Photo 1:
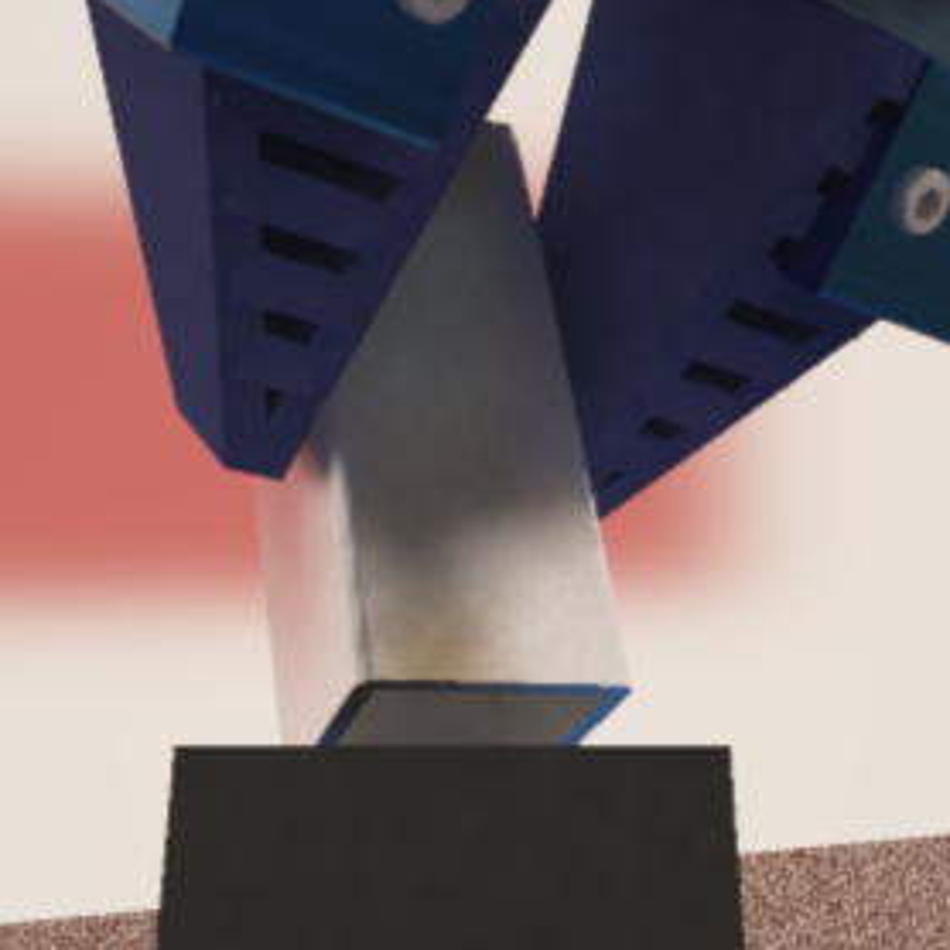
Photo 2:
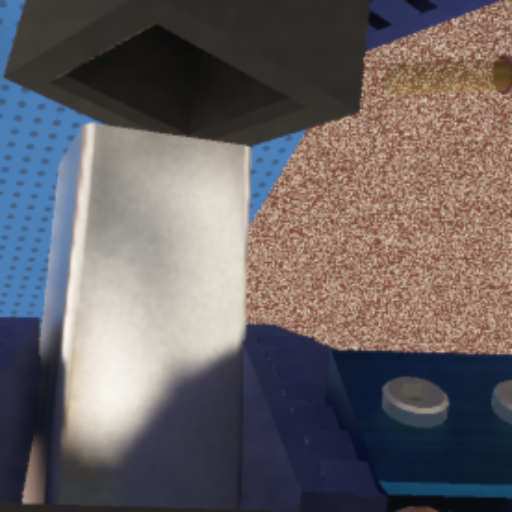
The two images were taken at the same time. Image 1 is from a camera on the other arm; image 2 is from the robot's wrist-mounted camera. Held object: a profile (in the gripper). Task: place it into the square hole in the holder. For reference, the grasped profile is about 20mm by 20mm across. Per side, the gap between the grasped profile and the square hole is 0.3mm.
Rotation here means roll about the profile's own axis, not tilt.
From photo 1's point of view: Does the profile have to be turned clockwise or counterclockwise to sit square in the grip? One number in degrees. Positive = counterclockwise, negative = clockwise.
-14.7
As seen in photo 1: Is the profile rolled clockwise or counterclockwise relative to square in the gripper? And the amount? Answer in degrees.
counterclockwise, 14.7°
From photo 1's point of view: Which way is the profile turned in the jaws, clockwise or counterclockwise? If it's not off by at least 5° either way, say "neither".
counterclockwise
